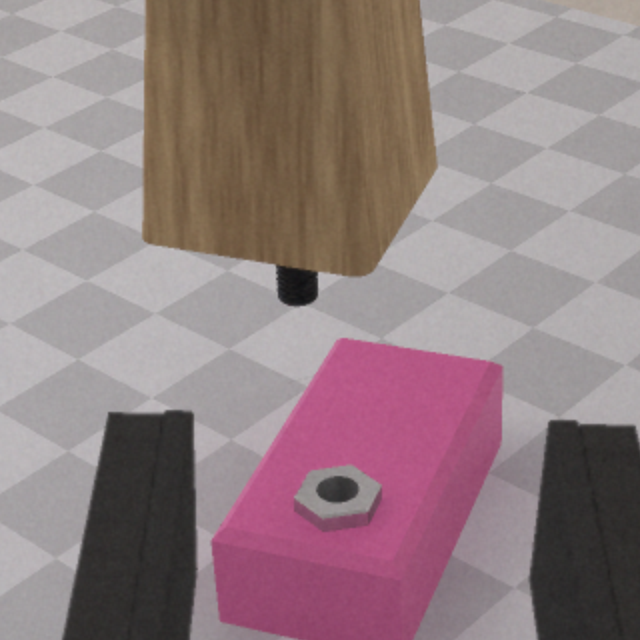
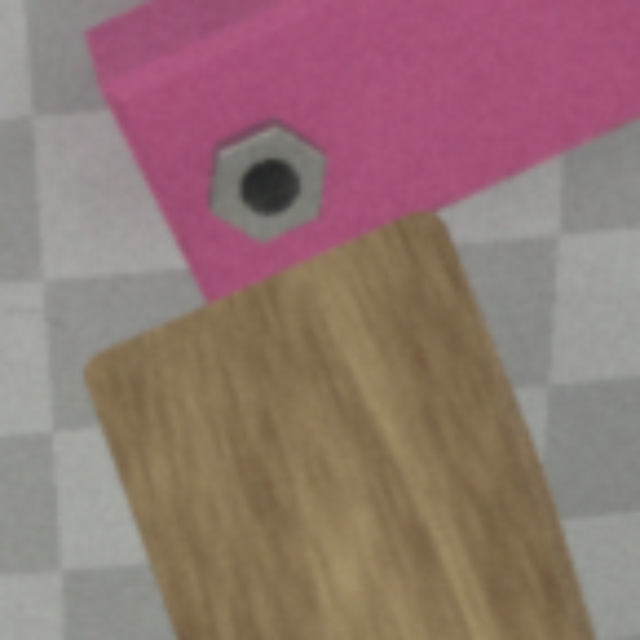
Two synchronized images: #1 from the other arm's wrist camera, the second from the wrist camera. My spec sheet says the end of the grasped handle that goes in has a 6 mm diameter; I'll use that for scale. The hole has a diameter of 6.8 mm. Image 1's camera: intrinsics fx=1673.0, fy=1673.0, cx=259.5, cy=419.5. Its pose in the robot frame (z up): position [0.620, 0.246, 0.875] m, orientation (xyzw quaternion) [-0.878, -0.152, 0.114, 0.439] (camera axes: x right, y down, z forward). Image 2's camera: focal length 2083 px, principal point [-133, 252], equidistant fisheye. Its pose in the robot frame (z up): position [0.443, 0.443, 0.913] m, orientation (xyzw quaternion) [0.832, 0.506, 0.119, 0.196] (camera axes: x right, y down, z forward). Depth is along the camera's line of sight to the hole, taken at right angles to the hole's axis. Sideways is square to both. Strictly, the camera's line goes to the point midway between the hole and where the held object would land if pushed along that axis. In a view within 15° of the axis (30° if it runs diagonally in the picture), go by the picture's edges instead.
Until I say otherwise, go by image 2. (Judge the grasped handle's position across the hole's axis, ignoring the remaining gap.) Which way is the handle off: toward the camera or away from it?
Toward the camera, 3.2 mm.
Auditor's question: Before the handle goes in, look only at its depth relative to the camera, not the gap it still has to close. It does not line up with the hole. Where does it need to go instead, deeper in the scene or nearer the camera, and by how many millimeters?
Deeper in the scene, 3.2 mm
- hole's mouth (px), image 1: [337, 489]
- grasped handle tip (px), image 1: [298, 296]
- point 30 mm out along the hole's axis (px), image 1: [329, 329]
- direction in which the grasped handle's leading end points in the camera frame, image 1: [0.06, 0.80, 0.60]
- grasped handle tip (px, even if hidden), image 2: [293, 341]
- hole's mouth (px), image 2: [270, 187]
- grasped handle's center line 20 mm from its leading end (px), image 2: [334, 459]
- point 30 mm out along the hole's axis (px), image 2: [323, 318]
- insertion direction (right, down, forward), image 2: [0.00, -0.45, 0.89]
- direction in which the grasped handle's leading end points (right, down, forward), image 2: [0.00, -0.46, 0.89]
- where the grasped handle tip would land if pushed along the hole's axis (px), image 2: [231, 174]
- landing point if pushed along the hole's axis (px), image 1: [310, 497]
